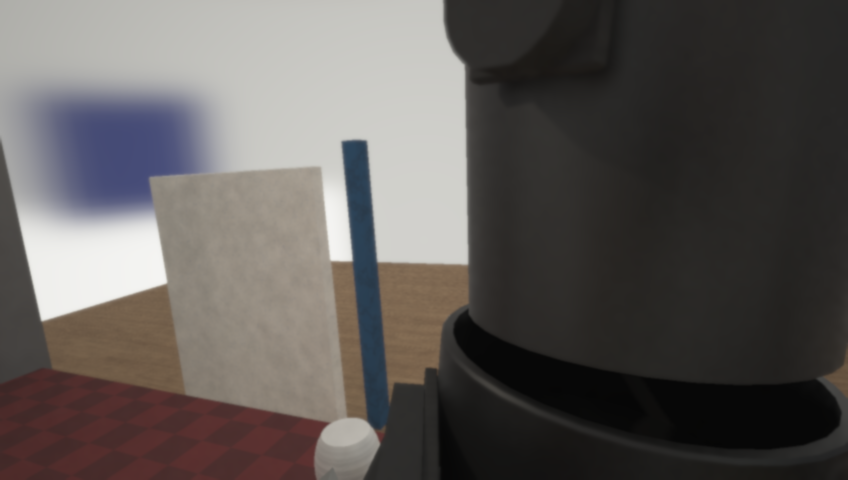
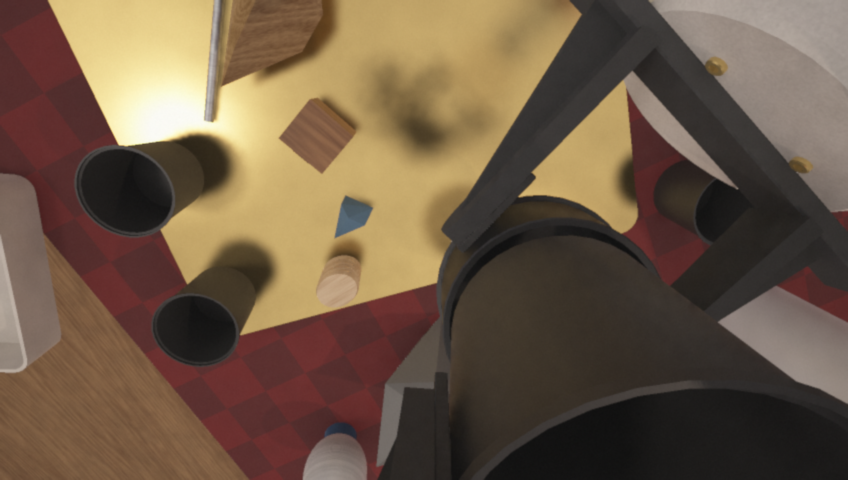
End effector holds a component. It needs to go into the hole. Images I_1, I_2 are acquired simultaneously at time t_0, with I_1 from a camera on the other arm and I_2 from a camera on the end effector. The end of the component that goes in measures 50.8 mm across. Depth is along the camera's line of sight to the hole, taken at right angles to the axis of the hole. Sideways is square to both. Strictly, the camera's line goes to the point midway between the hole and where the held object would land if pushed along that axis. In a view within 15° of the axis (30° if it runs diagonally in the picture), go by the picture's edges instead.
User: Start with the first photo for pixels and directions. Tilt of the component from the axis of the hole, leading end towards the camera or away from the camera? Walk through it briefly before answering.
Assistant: If it were straight, the component would be seen about 74° from end-on
It's seen about 76° from end-on
Its back end leans 76 - 74 = 2° away from the camera, so its leading end points towards the camera
Answer: towards

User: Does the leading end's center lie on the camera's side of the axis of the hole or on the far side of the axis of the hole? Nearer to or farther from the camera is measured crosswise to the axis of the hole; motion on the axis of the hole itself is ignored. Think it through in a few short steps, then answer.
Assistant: The first photo: leading end at [627, 316], hole at [617, 344]
The second photo: leading end at [555, 334], hole at [554, 327]
Let g be the gap along the axis, d the offset away from the first photo's camera, and s the offset to the right in the first photo
s ≈ 0.8 mm
In the first photo it looks 4.7 mm out along the axis: 0.94 g + 0.33 d = 4.7
In the second photo it looks -0.5 mm across the axis (right is positive): -0.98 d + 0.18 s = -0.5
Solving: g = 4.8 mm, d = 0.7 mm
Answer: far side

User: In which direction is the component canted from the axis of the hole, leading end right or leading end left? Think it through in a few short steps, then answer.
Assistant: Leading end at [627, 316]
30 mm back along its center line: [640, 125]
If it were straight, that would be at [657, 124]
The difference has a component of 16.6 px left
At about 7.36 px/mm, that's 16.6 / 7.36 = 2.3 mm
Its back end leans asin(2.3 / 30) = 4° that way, so its leading end points right
Answer: right
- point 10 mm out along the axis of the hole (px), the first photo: [626, 284]
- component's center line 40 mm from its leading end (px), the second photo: [617, 467]
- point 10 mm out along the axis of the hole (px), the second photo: [565, 346]
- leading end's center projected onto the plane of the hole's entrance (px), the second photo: [550, 325]
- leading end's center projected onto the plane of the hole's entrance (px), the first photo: [623, 344]

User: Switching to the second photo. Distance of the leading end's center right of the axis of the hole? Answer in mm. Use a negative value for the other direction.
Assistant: -0.5

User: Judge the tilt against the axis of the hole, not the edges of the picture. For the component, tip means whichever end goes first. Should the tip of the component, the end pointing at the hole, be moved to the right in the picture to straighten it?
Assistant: No

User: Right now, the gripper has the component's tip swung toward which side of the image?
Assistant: Right
